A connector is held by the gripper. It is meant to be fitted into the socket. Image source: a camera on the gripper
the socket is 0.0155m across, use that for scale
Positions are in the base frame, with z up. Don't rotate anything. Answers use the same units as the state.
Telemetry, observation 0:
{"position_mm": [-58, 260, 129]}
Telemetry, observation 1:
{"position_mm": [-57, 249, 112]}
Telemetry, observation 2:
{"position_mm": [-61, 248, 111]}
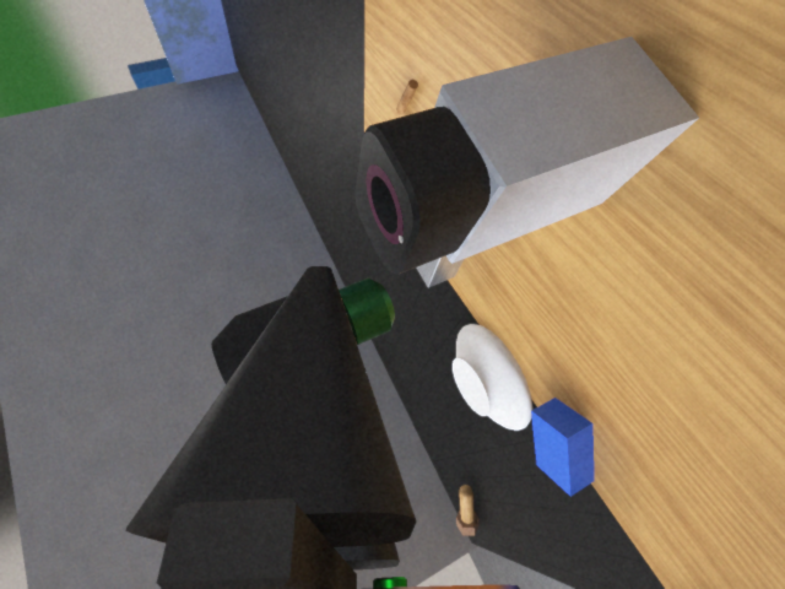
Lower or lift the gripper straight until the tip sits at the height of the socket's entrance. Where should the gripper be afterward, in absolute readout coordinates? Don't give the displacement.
[-61, 248, 103]
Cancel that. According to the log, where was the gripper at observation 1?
[-57, 249, 112]
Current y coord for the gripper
248 mm
